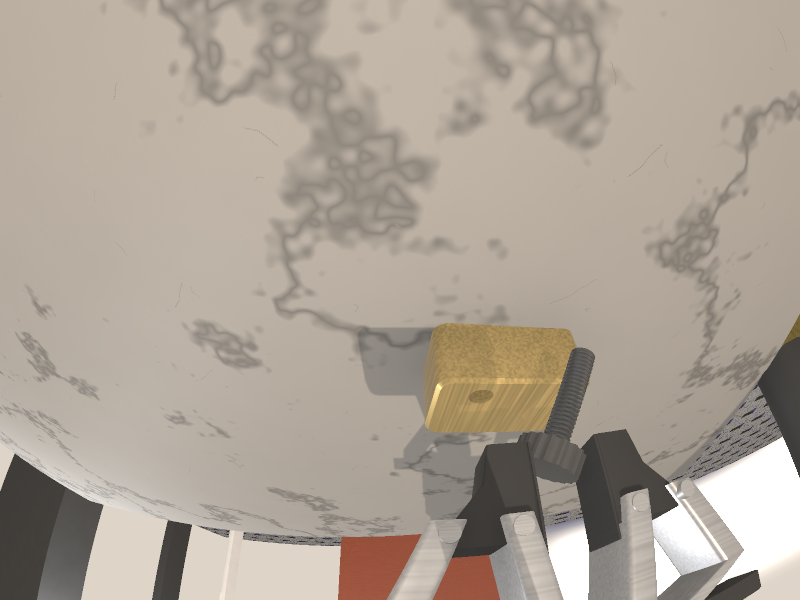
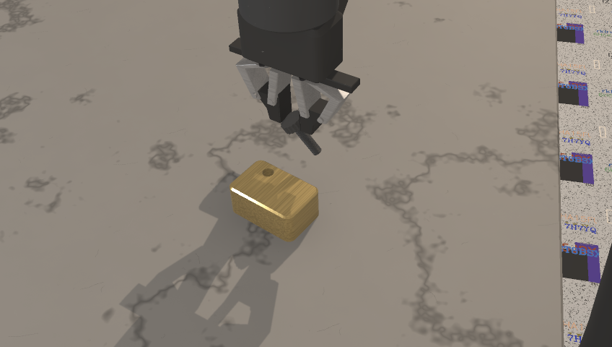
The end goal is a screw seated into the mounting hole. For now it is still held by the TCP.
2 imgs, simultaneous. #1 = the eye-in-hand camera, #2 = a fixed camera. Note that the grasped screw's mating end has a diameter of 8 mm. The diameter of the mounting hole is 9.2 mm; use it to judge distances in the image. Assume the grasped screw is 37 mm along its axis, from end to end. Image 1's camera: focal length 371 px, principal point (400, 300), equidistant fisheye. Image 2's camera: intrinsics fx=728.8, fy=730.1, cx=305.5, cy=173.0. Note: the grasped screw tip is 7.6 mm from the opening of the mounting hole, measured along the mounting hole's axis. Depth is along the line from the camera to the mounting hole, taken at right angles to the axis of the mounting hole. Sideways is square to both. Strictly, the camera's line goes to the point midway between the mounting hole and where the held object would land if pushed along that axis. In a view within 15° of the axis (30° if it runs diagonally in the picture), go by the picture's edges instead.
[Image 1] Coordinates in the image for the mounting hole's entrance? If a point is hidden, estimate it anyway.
(481, 396)

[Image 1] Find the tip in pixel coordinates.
(583, 354)

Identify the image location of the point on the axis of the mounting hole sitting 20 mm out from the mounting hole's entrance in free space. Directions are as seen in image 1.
(488, 446)

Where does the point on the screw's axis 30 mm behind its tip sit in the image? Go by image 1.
(553, 445)

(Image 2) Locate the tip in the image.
(317, 151)

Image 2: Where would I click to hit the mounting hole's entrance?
(268, 172)

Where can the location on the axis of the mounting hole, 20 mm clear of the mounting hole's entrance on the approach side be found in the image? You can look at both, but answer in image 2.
(266, 153)

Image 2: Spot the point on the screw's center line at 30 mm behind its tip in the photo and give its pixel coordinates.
(296, 125)

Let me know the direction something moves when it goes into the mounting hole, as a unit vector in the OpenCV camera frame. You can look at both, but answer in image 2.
[0.03, 0.72, 0.69]

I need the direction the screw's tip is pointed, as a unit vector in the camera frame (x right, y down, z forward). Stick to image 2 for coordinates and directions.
[0.55, 0.65, 0.52]

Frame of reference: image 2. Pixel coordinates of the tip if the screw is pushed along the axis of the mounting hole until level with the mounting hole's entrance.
(317, 159)

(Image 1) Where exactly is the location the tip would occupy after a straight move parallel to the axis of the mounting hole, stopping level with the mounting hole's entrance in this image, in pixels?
(575, 335)

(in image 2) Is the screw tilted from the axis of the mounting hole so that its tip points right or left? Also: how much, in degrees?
right, 31°

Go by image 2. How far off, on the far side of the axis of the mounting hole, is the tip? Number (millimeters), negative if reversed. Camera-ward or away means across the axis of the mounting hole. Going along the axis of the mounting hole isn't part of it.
+11.7

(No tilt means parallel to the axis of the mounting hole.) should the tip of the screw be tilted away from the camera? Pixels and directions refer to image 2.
yes

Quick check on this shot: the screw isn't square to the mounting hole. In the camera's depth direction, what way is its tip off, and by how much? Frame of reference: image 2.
Toward the camera, 7°
